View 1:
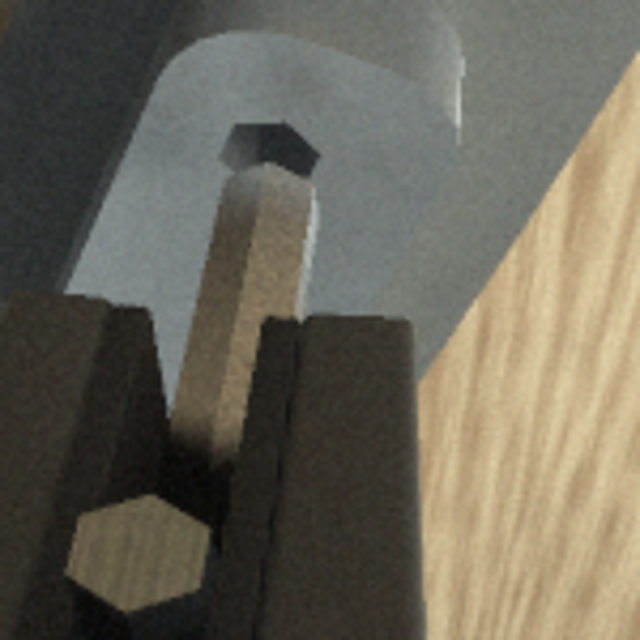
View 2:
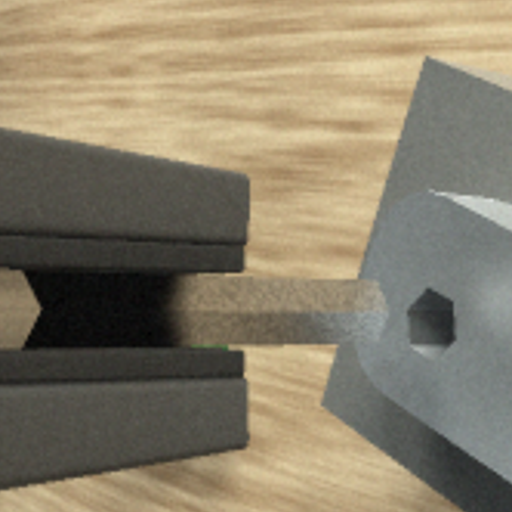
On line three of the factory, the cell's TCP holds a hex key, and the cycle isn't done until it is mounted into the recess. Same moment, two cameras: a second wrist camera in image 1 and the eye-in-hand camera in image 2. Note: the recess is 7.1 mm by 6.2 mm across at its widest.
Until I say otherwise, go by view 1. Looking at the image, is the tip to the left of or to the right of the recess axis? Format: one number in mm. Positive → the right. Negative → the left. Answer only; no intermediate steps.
0.7
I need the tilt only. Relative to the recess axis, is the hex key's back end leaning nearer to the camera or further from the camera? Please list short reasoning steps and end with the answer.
Tip at (272, 195)
30 mm back along its center line: (199, 576)
If it were straight, that would be at (210, 589)
The difference has a component of 10.7 px nearer to the camera
At about 9.5 px/mm, that's 10.7 / 9.5 = 1.1 mm
Its back end leans asin(1.1 / 30) = 2° that way, so its tip points further from the camera
So: Nearer
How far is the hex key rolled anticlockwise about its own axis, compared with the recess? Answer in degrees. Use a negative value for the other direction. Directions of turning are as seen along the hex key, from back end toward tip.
23
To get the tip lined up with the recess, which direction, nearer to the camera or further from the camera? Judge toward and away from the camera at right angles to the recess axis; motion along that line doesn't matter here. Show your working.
View 1: tip at (272, 195), recess at (269, 156)
View 2: tip at (369, 311), recess at (431, 324)
Let g be the gap along the axis, d the offset away from view 1's camera, and s the offset to the right in view 1
s ≈ 0.7 mm
In view 1 it looks 2.4 mm out along the axis: 0.7 g + 0.71 d = 2.4
In view 2 it looks 5.8 mm out along the axis: 0.71 g - 0.7 d - 0.13 s = 5.8
Solving: g = 5.9 mm, d = -2.4 mm
So: Further
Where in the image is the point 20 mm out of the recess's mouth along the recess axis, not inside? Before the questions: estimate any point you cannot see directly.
(230, 385)
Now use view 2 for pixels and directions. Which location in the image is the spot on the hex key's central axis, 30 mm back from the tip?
(76, 309)
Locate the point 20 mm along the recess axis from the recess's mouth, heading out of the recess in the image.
(262, 322)
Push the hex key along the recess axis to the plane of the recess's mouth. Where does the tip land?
(414, 312)
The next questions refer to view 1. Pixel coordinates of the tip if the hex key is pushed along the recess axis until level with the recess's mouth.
(282, 133)
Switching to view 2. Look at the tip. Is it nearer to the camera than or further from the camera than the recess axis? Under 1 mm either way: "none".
Further
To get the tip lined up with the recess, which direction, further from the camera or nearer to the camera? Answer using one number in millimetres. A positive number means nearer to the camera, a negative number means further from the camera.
2.2
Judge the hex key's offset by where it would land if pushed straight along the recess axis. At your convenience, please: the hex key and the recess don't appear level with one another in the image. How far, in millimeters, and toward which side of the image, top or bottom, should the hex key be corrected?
Toward the bottom, 1.1 mm
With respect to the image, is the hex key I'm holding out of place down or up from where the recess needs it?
up
